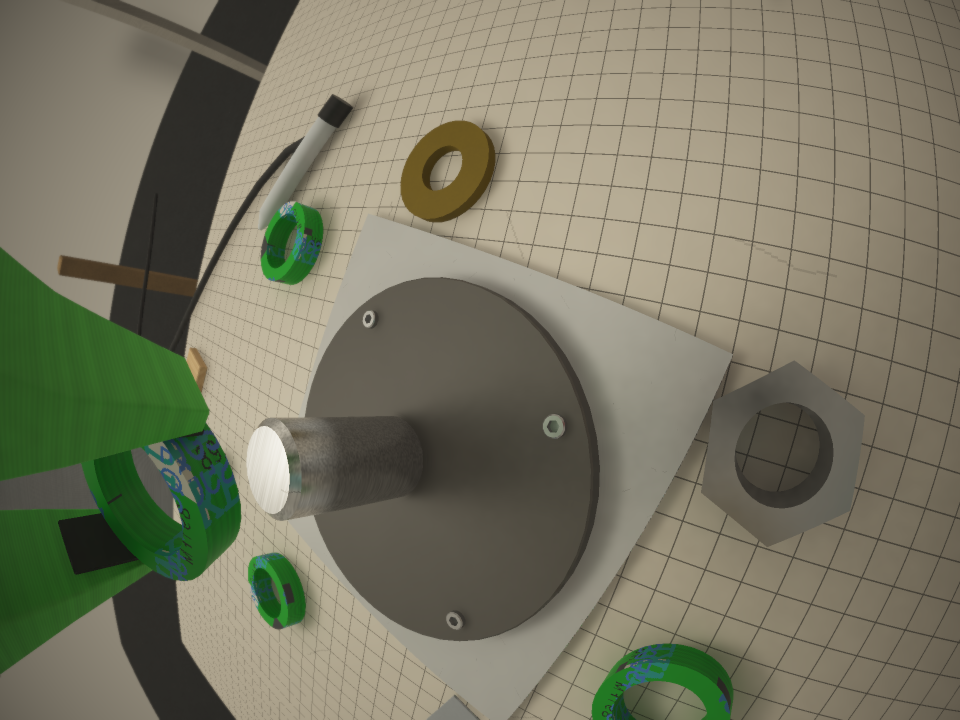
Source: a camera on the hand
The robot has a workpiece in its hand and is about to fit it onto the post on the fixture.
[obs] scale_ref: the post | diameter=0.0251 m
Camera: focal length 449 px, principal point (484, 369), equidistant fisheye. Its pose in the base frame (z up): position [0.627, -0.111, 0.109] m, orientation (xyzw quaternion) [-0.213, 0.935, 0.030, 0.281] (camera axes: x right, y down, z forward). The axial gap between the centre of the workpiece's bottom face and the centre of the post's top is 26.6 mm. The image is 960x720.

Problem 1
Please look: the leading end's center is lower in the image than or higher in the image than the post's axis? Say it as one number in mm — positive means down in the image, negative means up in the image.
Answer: -1.1
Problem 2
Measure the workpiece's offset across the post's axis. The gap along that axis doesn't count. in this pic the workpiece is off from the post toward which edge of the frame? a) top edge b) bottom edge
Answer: a
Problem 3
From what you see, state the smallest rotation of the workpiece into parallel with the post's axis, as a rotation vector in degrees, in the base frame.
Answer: [7, 29, 0]
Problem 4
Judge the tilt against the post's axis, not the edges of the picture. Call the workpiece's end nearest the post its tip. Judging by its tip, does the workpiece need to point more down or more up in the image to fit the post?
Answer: down
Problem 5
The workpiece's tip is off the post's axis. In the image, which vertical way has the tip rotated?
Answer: Up
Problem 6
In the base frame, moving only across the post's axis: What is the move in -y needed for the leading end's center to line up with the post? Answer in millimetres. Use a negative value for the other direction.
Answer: -5.0
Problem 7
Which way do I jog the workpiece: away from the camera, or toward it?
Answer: away
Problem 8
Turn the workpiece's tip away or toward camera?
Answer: toward
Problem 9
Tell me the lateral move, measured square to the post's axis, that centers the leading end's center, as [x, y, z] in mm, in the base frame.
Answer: [4.9, 5.0, 0.0]
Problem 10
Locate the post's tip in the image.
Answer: (266, 470)
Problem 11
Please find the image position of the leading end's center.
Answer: (170, 471)
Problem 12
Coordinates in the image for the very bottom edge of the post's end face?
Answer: (272, 513)
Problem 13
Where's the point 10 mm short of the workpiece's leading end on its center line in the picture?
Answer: (135, 494)
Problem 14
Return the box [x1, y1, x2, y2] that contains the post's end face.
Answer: [246, 426, 289, 513]
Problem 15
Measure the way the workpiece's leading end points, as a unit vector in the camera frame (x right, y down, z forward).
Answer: [0.16, -0.26, 0.95]
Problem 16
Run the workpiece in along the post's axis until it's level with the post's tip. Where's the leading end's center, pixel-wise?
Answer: (280, 464)
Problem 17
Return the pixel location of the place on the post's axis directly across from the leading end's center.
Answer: (161, 477)
